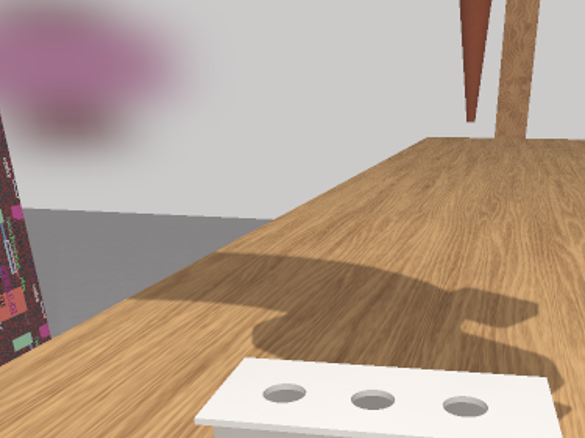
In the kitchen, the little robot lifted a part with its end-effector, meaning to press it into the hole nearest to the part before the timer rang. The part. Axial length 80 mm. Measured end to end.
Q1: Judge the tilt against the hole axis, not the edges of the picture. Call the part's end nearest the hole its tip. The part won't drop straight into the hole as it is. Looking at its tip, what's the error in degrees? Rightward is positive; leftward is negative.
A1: +2°
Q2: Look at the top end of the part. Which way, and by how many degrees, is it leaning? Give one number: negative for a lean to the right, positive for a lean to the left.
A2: +2°
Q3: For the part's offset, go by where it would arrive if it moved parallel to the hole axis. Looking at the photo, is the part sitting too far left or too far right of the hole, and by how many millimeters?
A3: Too far left, 3.5 mm
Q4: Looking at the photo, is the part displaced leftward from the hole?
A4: Yes
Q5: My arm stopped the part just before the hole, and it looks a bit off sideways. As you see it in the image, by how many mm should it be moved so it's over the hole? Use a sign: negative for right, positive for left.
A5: -3.5 mm
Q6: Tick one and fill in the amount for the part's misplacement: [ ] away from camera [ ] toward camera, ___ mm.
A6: Away from camera, 3.8 mm
